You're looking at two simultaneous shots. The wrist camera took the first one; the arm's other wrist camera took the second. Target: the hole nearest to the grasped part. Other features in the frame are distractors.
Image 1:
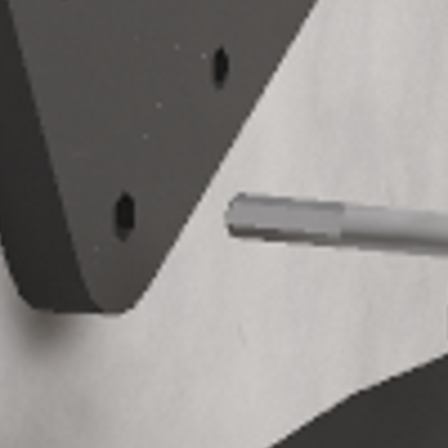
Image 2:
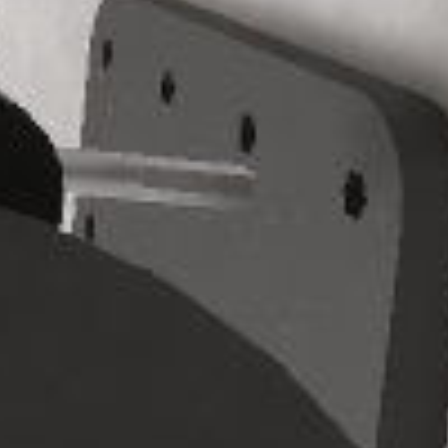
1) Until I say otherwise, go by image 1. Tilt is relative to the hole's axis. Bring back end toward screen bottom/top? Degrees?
Toward screen top, 3°

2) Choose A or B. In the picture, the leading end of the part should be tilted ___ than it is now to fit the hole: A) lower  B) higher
A

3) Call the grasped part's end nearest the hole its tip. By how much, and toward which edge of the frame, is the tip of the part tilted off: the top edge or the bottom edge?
3° toward the top edge

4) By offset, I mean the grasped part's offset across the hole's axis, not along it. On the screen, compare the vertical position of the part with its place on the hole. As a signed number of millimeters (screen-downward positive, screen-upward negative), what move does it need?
+0.6 mm
